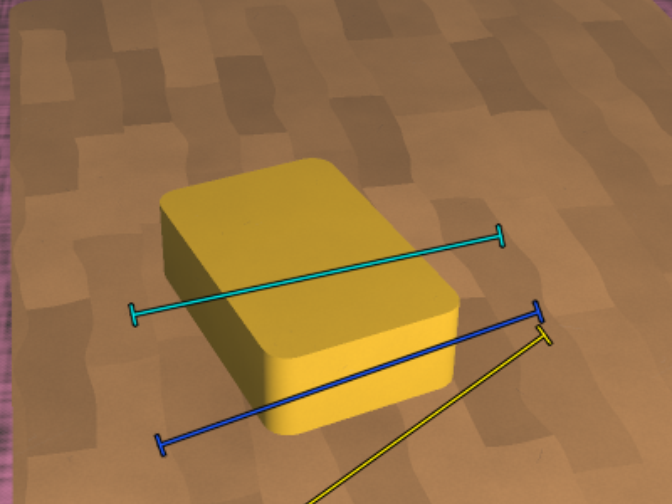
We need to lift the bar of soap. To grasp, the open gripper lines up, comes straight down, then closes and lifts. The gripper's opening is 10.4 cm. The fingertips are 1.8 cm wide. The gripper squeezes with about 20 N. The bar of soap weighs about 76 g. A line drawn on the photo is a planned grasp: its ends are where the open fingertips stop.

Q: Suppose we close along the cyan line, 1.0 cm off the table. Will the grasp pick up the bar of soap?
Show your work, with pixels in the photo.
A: Open fingertips: (133, 314) and (500, 235)
Way in: clear.
The fingers overlap it by 1.3 cm from their tips.
Width at the pads: 5.1 cm
Once gripped, the pads press on it head-on.
Weight: about 76 g
Center of mass: (301, 284), 0.4 cm horizontally from the middle of where it's gripped
The pads can hold that.
Answer: Yes.
